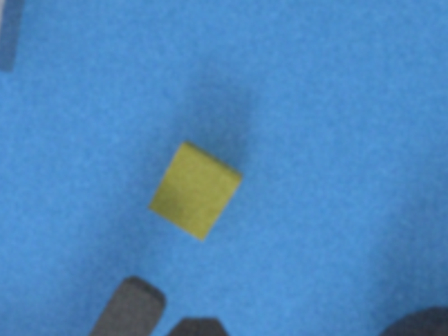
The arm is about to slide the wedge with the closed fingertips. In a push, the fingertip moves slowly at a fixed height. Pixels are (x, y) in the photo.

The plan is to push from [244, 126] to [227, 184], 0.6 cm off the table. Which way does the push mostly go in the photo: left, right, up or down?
down

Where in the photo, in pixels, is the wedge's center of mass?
[199, 183]

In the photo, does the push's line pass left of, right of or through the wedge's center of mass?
Right of it

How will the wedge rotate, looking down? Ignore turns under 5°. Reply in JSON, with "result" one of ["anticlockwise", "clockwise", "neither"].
{"result": "clockwise"}
